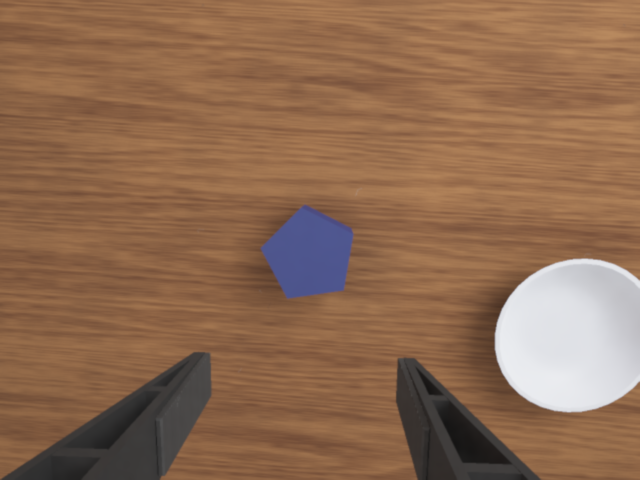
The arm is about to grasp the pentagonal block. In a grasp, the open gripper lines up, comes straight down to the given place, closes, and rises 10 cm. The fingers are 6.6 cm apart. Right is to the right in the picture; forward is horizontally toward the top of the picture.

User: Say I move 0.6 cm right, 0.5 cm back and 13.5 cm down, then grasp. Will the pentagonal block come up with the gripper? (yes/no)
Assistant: no
